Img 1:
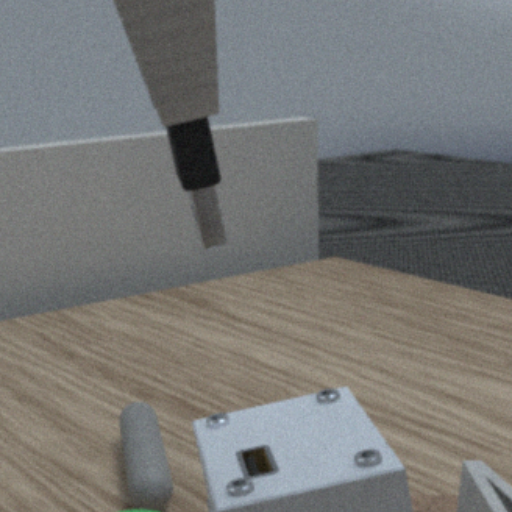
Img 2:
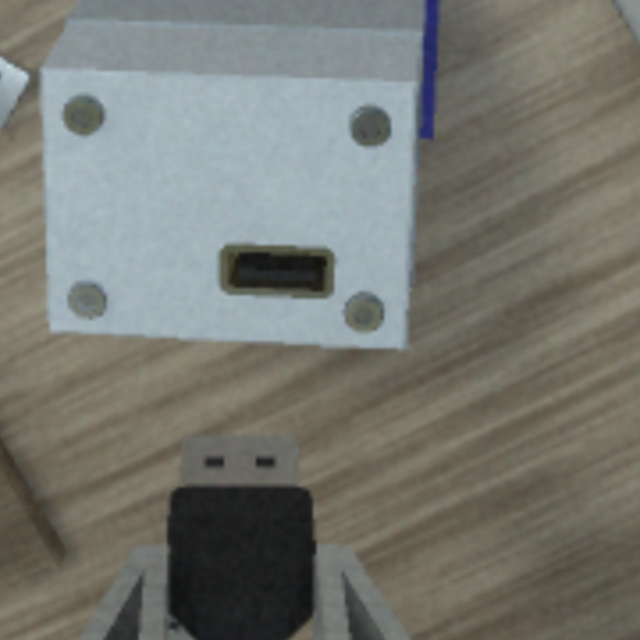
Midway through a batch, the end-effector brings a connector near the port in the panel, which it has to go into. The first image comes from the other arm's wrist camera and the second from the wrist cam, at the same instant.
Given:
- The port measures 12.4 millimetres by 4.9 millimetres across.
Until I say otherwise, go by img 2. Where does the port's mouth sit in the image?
(276, 271)

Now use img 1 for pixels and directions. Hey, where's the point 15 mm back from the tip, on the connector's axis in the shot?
(195, 163)

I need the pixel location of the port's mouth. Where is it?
(256, 461)

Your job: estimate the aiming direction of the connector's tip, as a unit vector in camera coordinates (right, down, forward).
[0.22, 0.93, 0.31]

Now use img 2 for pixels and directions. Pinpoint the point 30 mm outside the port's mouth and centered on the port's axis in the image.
(254, 380)

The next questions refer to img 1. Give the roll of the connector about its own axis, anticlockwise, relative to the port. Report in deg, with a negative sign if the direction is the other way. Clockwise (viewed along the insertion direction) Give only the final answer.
0

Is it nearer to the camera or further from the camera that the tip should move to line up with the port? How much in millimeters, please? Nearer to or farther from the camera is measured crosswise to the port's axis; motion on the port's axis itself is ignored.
0.0 mm

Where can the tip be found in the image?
(211, 237)

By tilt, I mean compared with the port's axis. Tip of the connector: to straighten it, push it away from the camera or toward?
Toward

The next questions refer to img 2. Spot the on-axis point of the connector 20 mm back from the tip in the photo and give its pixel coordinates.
(241, 559)

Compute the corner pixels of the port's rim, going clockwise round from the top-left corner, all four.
(227, 251), (326, 255), (325, 291), (227, 286)

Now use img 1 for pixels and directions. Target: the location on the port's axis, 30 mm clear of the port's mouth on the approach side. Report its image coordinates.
(227, 320)

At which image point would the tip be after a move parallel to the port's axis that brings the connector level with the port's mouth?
(257, 461)

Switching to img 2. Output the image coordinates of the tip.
(239, 452)

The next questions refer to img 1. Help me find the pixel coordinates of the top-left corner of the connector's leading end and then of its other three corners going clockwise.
(196, 231), (218, 226), (228, 244), (204, 250)

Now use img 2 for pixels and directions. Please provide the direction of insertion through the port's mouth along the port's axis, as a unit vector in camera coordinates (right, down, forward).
[0.11, -0.35, 0.93]

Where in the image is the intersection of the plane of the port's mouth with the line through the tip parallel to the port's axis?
(276, 270)
